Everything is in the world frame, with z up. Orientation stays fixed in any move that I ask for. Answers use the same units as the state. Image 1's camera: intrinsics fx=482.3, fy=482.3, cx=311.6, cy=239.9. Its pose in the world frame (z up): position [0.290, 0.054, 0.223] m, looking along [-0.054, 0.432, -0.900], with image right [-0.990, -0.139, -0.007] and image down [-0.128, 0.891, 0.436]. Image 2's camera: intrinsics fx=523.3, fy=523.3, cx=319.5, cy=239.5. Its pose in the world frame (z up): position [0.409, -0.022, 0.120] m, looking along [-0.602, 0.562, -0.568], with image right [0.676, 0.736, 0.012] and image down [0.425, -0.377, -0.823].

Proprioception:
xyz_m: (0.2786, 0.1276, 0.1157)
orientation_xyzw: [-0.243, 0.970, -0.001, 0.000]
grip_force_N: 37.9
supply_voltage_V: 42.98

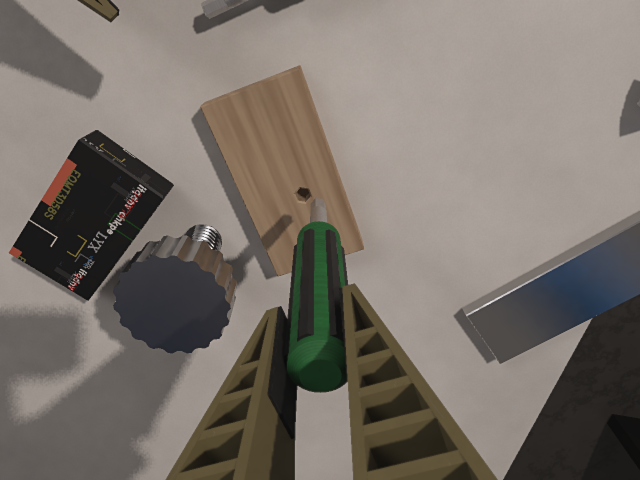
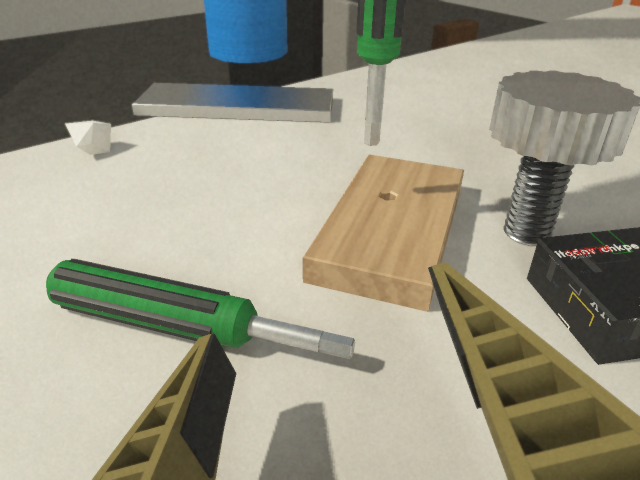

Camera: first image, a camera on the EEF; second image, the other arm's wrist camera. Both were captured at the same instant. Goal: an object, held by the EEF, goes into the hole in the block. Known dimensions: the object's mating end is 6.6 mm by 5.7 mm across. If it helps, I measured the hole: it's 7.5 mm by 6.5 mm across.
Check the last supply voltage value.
42.98 V

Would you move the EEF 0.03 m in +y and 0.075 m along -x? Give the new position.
(0.2036, 0.1576, 0.1157)

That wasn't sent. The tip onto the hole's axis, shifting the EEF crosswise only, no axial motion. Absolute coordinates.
(0.2850, 0.1334, 0.1157)
